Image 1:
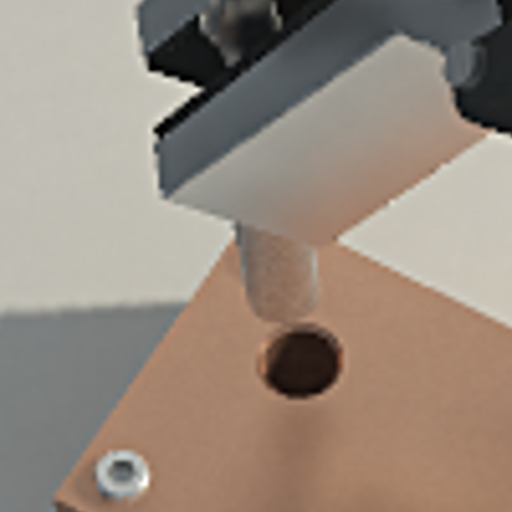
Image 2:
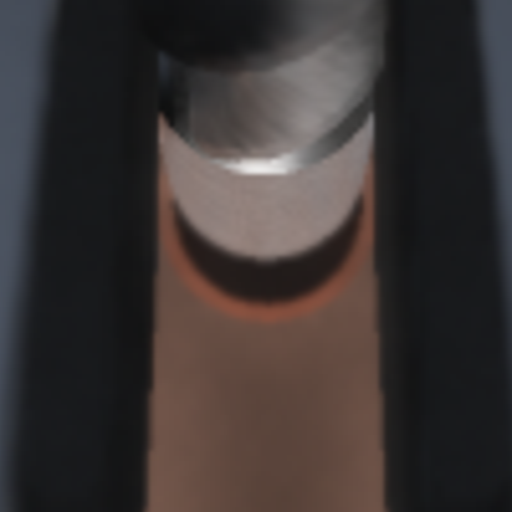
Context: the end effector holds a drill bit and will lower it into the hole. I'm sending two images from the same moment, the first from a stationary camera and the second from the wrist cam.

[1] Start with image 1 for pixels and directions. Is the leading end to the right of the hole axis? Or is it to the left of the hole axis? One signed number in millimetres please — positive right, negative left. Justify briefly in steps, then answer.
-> Leading end at [284, 295], hole at [299, 360]
Gap along the axis ≈ 14.3 mm
Pushed straight in, it lands at [292, 361]
Its miss has a component of 7.3 px left
Scale that way ≈ 9.1 px/mm
Offset = 7.3 / 9.1 = 0.8 mm
Answer: -0.8

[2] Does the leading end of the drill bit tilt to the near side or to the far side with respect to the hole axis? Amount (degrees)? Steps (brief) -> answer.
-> If it were straight, the drill bit would be seen about 30° from end-on
It's seen about 31° from end-on
Its top leans 31 - 30 = 1° to the far side, so its leading end points to the near side
Answer: 1° to the near side

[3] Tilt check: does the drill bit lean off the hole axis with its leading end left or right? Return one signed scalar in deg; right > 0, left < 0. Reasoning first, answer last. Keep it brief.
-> Leading end at [284, 295]
50 mm back along its center line: [242, 45]
If it were straight, that would be at [252, 46]
The difference has a component of 10.3 px left
At about 9.93 px/mm, that's 10.3 / 9.93 = 1.0 mm
Its top leans asin(1.0 / 50) = 1° that way, so its leading end points right
Answer: 1
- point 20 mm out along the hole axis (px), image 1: [288, 268]
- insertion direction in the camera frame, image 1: [0.04, 0.59, 0.81]
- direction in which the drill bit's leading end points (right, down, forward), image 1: [0.07, 0.59, 0.81]
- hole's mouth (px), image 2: [267, 202]
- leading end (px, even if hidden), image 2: [266, 152]
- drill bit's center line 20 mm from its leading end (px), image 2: [266, 86]
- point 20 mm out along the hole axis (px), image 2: [264, 160]
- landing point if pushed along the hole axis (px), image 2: [268, 183]

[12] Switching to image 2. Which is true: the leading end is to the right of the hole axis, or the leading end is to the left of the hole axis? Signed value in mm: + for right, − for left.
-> 0.0
